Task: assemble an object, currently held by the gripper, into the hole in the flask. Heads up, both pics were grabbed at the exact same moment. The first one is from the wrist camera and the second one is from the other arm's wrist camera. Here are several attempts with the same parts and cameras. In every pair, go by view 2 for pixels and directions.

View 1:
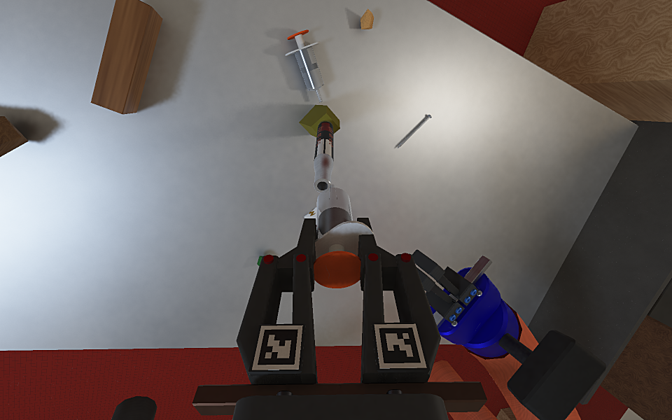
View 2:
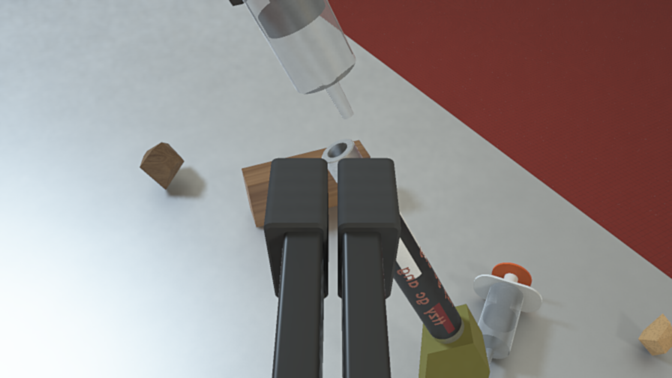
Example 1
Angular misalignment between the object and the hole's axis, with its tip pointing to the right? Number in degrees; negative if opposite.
-1.1
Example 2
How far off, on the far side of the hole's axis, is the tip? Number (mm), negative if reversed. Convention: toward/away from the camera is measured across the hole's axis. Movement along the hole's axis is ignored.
-3.1
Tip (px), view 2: (348, 115)
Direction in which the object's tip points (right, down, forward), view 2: [0.43, 0.69, 0.58]
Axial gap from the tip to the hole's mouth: 11.4 mm

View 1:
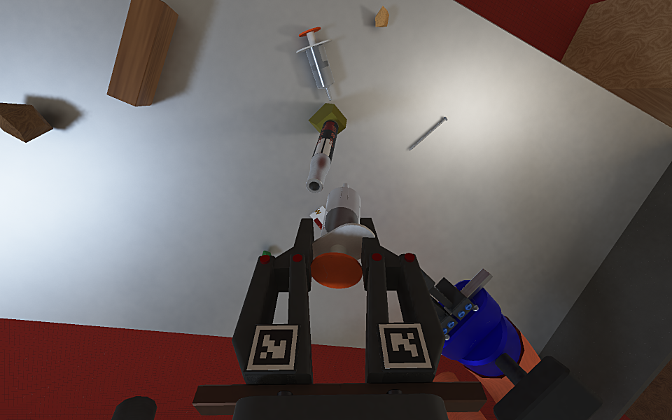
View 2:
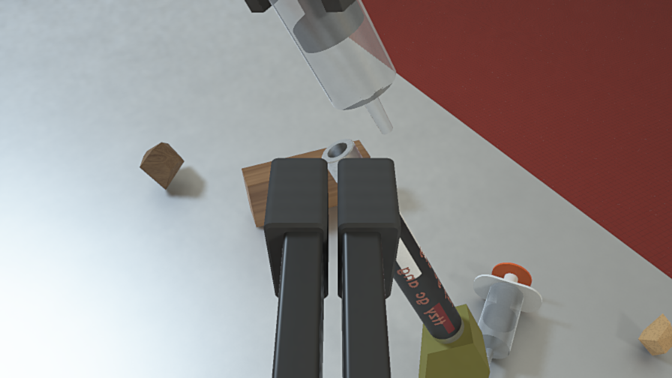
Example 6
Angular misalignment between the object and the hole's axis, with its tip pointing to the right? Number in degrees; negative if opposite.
+0.8
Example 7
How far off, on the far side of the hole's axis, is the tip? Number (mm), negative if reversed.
-16.7
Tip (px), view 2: (387, 130)
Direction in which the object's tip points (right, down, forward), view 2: [0.47, 0.68, 0.56]
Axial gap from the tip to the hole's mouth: 6.6 mm

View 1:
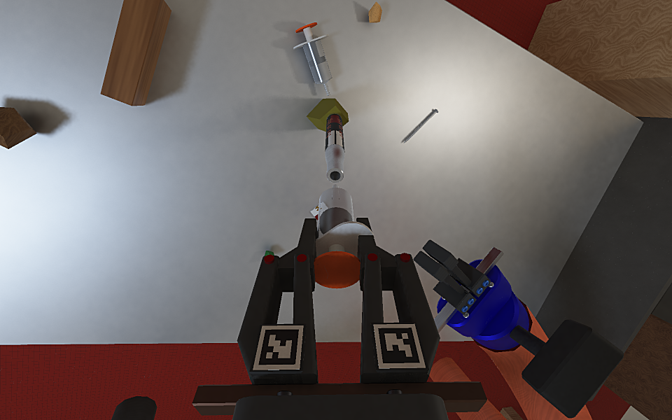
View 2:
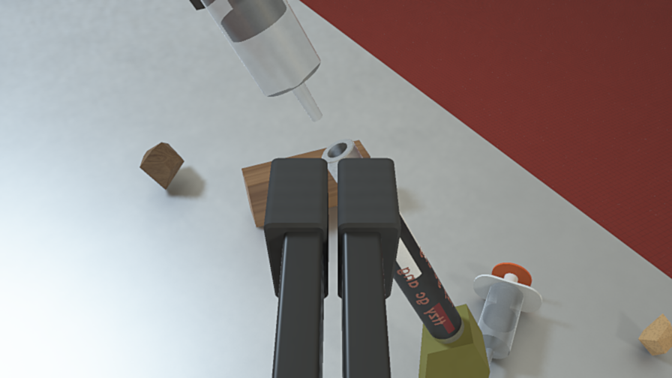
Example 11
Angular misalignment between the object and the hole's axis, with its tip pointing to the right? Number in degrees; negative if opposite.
0.0
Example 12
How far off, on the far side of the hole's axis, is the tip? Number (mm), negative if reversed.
0.0
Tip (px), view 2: (317, 117)
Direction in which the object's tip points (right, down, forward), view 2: [0.46, 0.70, 0.55]
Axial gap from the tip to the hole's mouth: 15.2 mm
